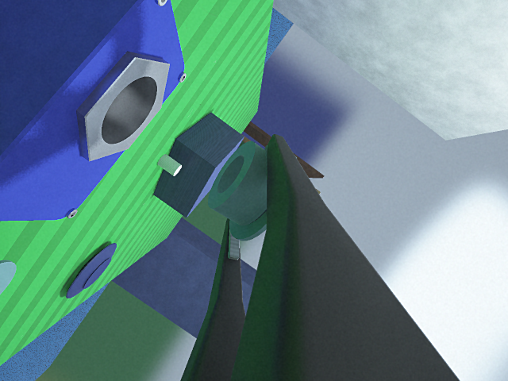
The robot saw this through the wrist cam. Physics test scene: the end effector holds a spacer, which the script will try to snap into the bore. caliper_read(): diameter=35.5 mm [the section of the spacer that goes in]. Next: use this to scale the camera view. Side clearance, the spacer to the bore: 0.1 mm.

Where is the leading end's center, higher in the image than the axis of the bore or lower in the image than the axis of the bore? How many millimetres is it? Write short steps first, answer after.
Leading end at (230, 174), bore at (131, 111)
Gap along the axis ≈ 52.8 mm
Pushed straight in, it lands at (132, 103)
Its miss has a component of 7.5 px up in the image
Scale that way ≈ 2.24 px/mm
Offset = 7.5 / 2.24 = 3.3 mm
Answer: higher, 3.3 mm

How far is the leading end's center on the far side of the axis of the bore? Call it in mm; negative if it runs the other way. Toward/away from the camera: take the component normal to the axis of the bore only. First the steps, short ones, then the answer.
Leading end at (230, 174), bore at (131, 111)
Gap along the axis ≈ 52.8 mm
Pushed straight in, it lands at (132, 103)
Its miss has a component of 3.5 px toward the camera
Scale that way ≈ 1.04 px/mm
Offset = 3.5 / 1.04 = 3.4 mm
Answer: -3.4

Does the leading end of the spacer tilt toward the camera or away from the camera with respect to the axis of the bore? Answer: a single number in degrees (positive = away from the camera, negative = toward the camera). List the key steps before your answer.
If it were straight, the spacer would be seen about 87° from end-on
It's seen about 107° from end-on
Its rear end leans 107 - 87 = 20° away from the camera, so its leading end points toward the camera
Answer: -20
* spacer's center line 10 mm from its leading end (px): (247, 185)
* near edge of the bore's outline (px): (114, 99)
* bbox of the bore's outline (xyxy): [101, 76, 157, 143]
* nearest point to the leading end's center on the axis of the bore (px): (226, 180)
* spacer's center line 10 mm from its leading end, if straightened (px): (248, 187)
